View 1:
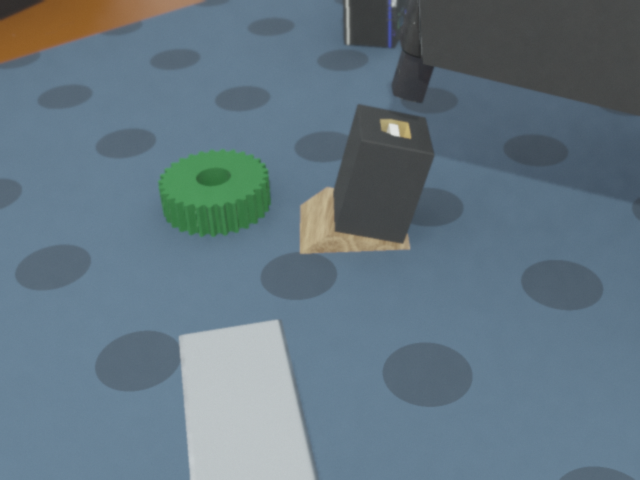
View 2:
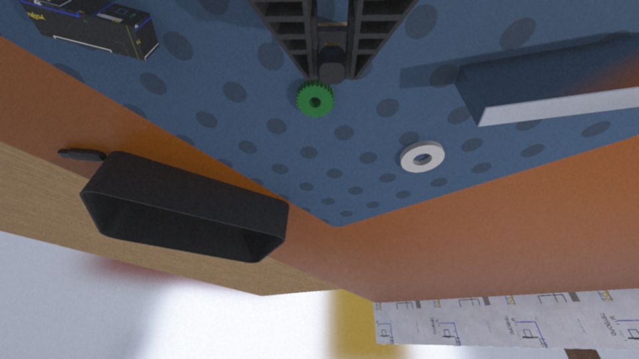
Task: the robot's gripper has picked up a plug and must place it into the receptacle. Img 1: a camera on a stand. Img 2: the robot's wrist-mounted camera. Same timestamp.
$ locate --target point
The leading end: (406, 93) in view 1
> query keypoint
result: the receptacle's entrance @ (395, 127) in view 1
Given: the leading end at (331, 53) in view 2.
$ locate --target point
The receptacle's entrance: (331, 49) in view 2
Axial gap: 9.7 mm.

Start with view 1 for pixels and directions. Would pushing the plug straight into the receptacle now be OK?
Yes. It's lined up and straight, so slide it straight in.
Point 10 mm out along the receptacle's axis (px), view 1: (406, 92)
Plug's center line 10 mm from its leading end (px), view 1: (417, 56)
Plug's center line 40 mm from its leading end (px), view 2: (331, 72)
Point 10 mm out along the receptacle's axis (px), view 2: (331, 53)
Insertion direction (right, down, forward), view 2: [0.04, -0.63, 0.77]
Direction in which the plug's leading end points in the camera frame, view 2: [0.03, -0.63, 0.77]
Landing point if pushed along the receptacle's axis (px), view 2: (332, 49)
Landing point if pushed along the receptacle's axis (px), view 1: (395, 127)
